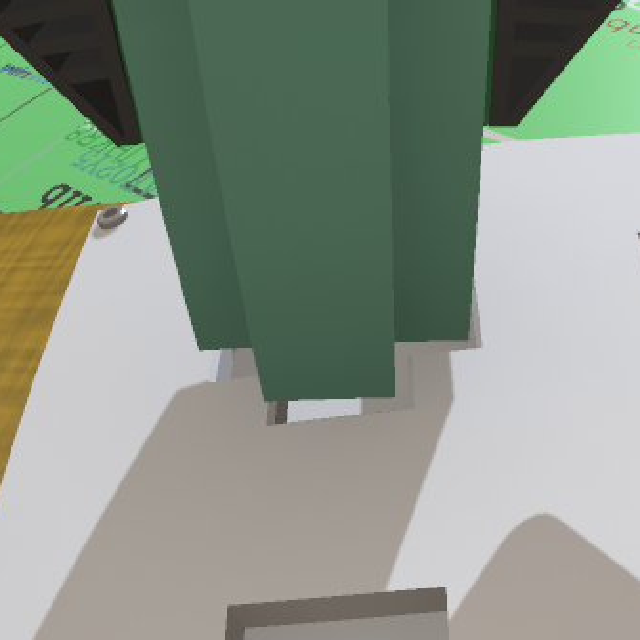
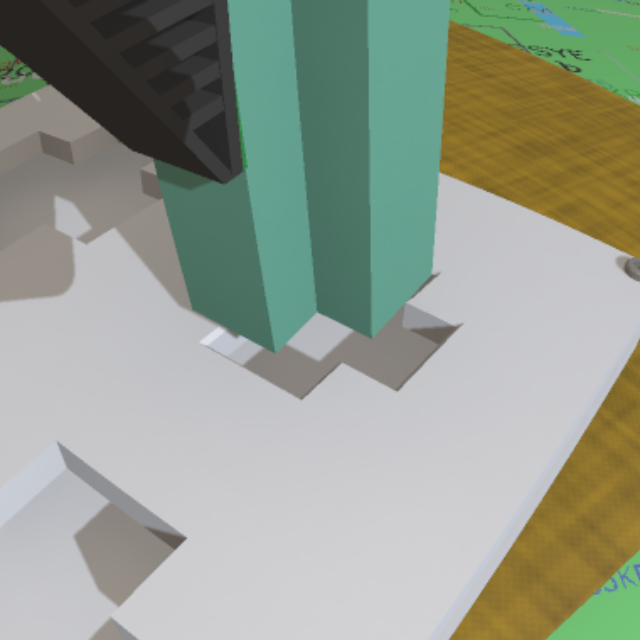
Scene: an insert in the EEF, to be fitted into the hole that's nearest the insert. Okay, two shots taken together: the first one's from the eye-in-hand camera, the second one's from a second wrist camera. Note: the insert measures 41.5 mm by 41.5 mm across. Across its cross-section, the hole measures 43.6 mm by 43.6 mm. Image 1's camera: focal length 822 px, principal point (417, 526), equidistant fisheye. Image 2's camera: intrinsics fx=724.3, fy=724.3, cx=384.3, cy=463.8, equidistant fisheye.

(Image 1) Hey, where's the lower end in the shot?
(334, 302)
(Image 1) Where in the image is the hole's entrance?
(342, 315)
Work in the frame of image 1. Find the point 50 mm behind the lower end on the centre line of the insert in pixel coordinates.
(309, 7)
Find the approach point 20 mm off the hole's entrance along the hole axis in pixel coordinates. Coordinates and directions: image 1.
(317, 223)
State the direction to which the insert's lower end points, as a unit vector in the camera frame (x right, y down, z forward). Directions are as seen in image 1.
[0.00, 0.53, 0.85]
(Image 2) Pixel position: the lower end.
(307, 261)
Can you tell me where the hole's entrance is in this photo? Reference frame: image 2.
(328, 302)
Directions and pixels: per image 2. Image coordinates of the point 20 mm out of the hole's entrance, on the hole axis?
(332, 212)
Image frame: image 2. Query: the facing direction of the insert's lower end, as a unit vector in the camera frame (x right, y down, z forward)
[0.00, 0.53, 0.85]
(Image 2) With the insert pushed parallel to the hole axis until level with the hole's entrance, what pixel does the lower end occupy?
(306, 293)
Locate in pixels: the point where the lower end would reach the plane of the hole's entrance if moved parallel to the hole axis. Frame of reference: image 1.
(343, 335)
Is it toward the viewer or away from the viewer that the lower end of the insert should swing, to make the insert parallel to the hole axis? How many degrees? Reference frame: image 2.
toward, 6°
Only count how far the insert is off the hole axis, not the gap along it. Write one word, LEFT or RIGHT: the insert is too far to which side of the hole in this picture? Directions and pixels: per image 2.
LEFT
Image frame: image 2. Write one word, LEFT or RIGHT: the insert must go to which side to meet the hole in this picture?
RIGHT
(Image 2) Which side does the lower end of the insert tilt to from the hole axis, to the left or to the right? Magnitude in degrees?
right, 5°
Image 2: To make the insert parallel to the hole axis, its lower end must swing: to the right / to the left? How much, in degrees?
left, 5°
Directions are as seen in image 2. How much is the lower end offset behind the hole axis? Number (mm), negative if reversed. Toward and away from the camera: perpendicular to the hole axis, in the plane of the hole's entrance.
3
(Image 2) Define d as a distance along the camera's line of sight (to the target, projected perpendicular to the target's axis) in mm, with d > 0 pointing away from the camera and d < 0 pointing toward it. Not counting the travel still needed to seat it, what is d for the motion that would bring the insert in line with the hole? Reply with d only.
-3
